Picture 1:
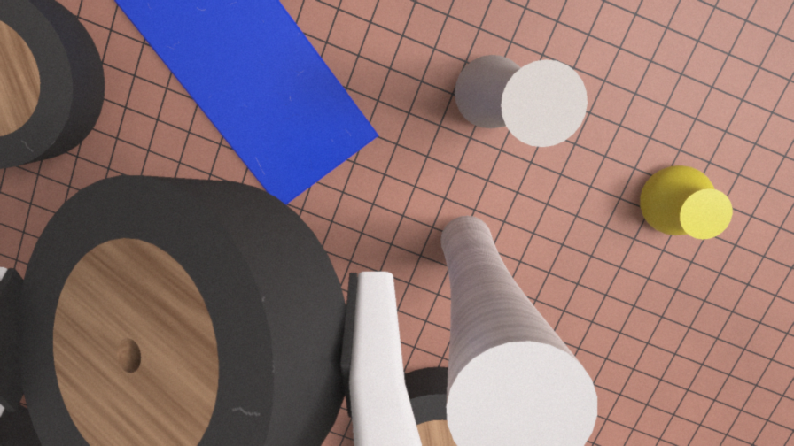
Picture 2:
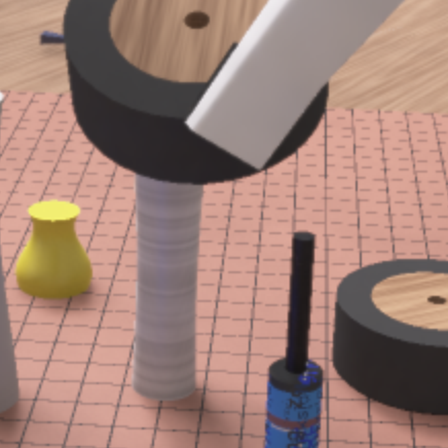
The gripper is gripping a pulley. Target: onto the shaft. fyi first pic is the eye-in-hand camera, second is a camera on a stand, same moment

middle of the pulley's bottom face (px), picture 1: (223, 331)
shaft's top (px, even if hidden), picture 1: (213, 359)
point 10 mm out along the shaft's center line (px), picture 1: (197, 382)
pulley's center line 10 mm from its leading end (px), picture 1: (175, 343)
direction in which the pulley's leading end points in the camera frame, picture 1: [0.44, -0.02, 0.90]
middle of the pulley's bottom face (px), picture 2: (199, 89)
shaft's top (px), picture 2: (304, 235)
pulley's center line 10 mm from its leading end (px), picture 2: (198, 52)
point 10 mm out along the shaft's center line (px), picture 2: (306, 187)
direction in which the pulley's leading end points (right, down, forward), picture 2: [0.03, 0.67, 0.74]
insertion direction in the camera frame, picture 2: [-0.03, 0.94, 0.35]
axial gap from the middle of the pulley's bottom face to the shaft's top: 27 mm
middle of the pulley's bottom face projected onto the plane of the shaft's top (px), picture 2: (195, 221)
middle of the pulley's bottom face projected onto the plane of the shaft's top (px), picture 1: (263, 277)
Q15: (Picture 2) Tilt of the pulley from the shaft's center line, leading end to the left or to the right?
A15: right
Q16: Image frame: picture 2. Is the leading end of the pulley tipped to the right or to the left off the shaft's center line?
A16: right
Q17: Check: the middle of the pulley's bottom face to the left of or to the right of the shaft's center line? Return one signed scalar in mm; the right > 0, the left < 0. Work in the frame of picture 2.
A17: -21
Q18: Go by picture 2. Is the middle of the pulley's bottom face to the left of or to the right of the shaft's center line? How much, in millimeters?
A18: left, 21 mm
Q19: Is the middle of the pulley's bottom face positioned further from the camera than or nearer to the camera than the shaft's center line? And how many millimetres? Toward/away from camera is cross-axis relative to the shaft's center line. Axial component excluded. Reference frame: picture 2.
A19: further, 4 mm
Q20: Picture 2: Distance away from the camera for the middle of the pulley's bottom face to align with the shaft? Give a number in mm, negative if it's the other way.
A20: -4
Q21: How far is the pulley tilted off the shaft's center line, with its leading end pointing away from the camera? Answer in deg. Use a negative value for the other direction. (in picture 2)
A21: 28
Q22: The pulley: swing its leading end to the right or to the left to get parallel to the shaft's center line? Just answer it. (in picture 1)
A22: left
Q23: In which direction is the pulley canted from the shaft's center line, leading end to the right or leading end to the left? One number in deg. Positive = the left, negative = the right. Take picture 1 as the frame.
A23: -25
